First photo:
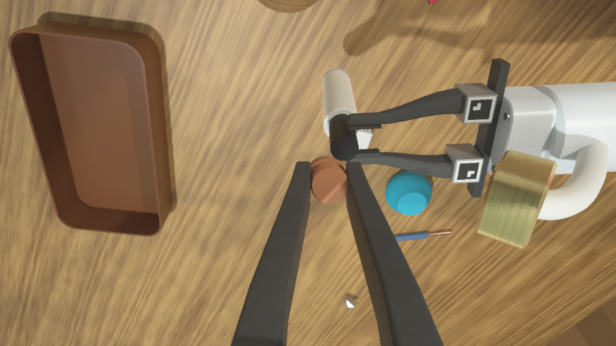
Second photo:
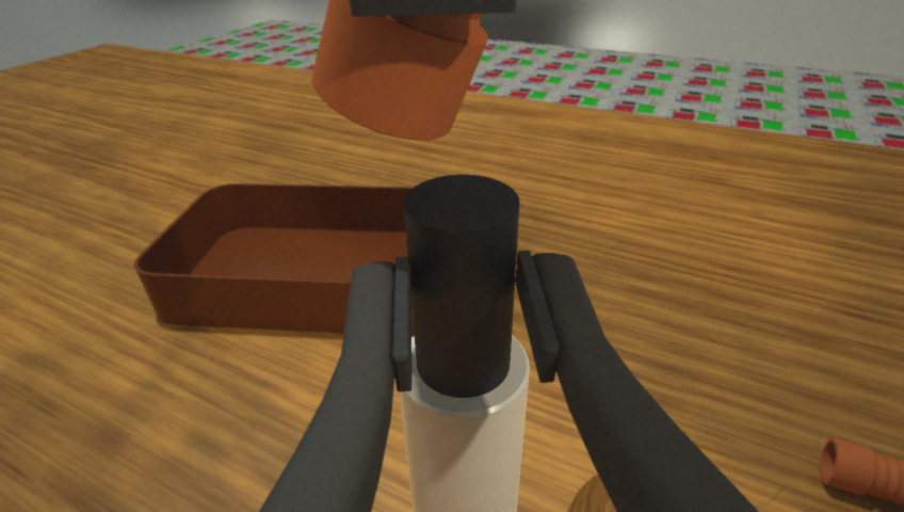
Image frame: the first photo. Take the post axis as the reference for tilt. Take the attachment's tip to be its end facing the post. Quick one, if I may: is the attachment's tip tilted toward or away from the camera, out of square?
Away
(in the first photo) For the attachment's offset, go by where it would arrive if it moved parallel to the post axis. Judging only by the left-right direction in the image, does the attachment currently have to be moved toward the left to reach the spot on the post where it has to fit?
No
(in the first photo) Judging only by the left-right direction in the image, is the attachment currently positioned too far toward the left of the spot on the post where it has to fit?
Yes
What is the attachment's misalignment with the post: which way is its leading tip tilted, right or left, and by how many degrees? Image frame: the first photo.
Left, 4.7 degrees
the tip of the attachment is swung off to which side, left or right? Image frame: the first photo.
left
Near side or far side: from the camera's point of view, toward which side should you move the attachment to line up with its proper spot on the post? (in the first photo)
Near side
